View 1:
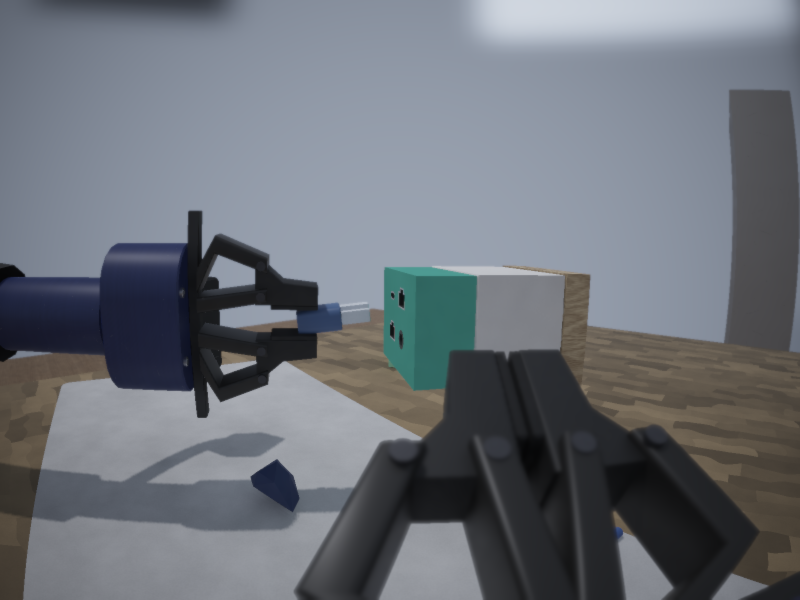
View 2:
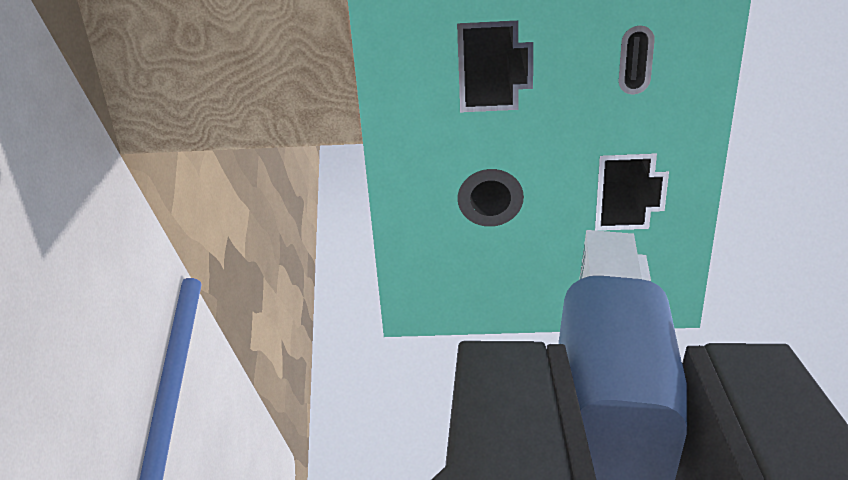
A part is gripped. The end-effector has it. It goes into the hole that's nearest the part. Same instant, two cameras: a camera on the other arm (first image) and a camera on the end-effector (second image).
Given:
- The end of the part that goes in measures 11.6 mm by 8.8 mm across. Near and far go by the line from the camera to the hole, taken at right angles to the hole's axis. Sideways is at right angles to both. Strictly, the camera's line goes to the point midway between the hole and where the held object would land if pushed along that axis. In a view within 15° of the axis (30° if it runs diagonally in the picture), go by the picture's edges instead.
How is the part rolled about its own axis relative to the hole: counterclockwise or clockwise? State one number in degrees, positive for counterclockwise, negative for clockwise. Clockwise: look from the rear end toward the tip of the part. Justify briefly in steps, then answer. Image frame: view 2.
Across its tip, its midline runs from [573, 262] to [635, 268]
Matched to the hole, that would run from [573, 264] to [635, 266]
So it's rolled about 4° clockwise
Final answer: -4
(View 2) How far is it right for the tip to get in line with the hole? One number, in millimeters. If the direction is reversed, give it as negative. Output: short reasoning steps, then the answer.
Tip at [604, 265], hole at [625, 193]
Gap along the axis ≈ 18.2 mm
Pushed straight in, it lands at [586, 202]
Its miss has a component of 39.7 px left
Scale that way ≈ 6.31 px/mm
Offset = 39.7 / 6.31 = 6.3 mm
Final answer: +6.3
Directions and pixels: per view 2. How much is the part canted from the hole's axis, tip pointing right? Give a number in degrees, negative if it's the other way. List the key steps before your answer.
Tip at [604, 265]
30 mm back along its center line: [619, 404]
If it were straight, that would be at [646, 413]
The difference has a component of 22.7 px left
At about 8.91 px/mm, that's 22.7 / 8.91 = 2.5 mm
Its rear end leans asin(2.5 / 30) = 5° that way, so its tip points right
Final answer: +5
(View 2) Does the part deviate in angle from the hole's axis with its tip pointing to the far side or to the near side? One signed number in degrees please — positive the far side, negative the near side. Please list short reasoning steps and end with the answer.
If it were straight, the part would be seen about 36° from end-on
It's seen about 32° from end-on
Its rear end leans 36 - 32 = 4° to the near side, so its tip points to the far side
Final answer: +4
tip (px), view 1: [368, 312]
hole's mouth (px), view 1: [401, 300]
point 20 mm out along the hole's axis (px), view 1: [364, 300]
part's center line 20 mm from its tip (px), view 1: [331, 317]
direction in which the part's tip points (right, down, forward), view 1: [0.98, -0.11, 0.17]
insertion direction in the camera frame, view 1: [0.97, -0.02, 0.23]
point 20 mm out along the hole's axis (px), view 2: [650, 262]
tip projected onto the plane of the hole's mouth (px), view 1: [402, 311]
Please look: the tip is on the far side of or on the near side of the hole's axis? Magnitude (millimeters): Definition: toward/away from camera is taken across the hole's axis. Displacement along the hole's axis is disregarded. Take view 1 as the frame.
near side, 0.7 mm
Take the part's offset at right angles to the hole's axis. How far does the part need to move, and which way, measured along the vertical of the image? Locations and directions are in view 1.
6.3 mm toward the top
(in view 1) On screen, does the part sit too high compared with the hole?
No
